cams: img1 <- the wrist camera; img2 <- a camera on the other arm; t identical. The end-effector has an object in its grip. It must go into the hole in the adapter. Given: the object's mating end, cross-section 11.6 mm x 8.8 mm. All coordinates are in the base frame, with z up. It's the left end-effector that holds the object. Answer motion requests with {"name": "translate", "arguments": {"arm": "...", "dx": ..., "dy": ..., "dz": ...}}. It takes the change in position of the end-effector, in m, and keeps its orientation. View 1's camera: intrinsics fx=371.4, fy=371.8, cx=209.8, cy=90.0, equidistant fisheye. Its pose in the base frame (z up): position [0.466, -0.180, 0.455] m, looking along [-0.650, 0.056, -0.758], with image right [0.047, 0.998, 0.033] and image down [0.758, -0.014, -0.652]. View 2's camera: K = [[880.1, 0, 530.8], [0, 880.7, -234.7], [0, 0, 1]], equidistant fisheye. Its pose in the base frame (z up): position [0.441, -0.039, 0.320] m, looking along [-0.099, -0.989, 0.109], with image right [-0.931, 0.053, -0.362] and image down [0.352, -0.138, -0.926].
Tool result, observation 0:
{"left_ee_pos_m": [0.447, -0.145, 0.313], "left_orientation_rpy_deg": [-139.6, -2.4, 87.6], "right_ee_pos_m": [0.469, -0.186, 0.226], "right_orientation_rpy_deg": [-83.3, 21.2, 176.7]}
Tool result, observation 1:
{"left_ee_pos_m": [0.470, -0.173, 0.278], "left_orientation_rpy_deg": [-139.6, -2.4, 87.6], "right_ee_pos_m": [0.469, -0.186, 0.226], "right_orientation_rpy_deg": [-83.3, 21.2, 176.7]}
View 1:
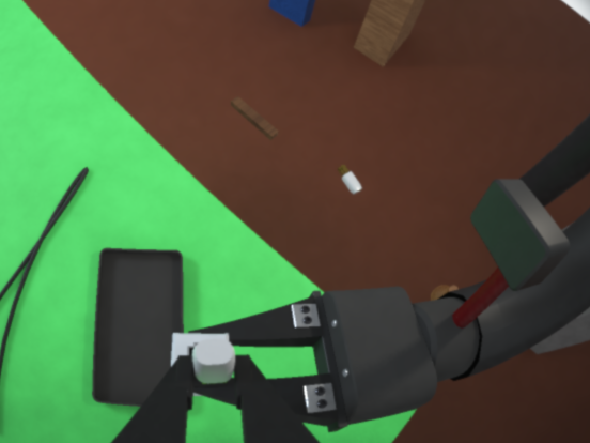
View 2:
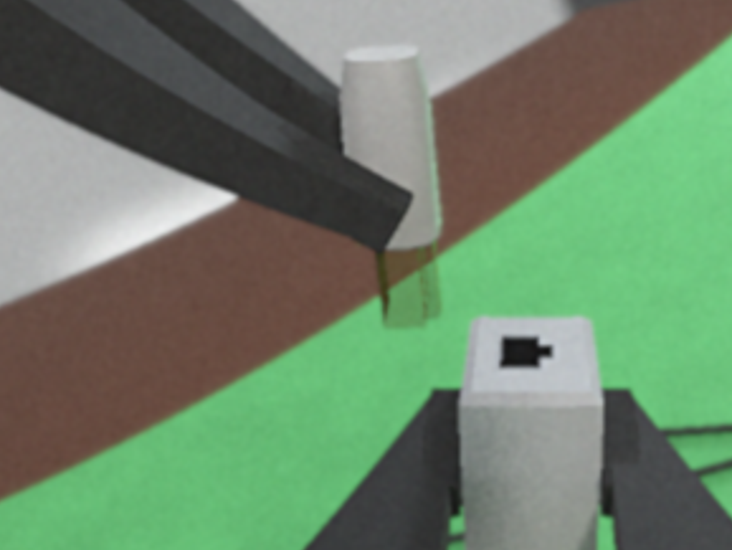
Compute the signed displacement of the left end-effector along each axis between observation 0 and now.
[0.023, -0.028, -0.035]

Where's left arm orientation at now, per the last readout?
[-139.6, -2.4, 87.6]

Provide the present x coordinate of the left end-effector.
0.470 m
